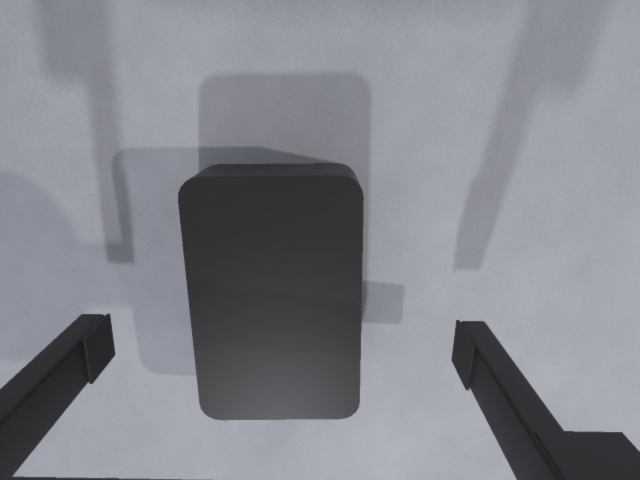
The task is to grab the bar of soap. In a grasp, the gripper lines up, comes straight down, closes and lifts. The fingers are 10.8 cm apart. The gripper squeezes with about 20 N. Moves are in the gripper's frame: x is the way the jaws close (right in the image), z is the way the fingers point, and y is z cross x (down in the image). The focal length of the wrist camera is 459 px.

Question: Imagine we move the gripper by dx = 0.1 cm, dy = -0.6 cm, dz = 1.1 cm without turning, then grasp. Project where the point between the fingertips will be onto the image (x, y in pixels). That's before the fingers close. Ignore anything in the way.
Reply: (289, 306)

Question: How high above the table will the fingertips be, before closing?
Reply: 1.0 cm

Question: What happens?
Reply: It's held firmly, and lifts cleanly.
